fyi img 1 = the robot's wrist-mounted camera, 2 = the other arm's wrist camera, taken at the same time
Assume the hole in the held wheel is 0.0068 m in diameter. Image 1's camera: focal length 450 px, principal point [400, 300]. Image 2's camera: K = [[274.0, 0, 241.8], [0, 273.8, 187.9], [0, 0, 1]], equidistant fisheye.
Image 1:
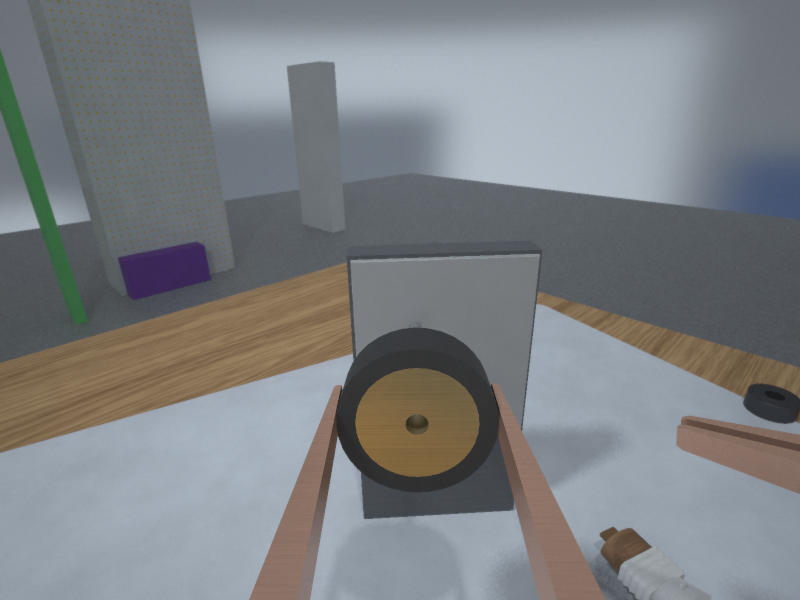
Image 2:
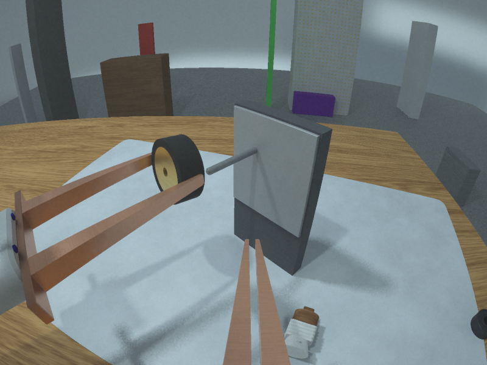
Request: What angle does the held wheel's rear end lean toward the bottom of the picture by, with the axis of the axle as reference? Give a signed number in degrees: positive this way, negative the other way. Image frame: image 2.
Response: -8
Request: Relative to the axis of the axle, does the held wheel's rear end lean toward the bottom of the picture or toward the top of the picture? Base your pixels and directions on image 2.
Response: up
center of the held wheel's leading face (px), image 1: [416, 394]
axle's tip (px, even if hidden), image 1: [427, 391]
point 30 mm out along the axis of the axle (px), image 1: [438, 448]
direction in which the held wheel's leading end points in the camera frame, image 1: [0.03, -0.29, 0.96]
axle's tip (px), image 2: [207, 172]
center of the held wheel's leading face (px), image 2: [187, 166]
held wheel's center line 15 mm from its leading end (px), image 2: [169, 171]
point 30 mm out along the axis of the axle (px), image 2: [174, 188]
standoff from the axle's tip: 13.8 mm
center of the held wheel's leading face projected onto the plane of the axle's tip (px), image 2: [202, 159]
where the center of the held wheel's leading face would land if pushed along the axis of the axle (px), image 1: [413, 371]
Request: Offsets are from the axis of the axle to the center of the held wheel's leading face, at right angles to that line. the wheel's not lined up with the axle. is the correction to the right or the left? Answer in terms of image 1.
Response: to the right
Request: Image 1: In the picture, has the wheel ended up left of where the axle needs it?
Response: Yes
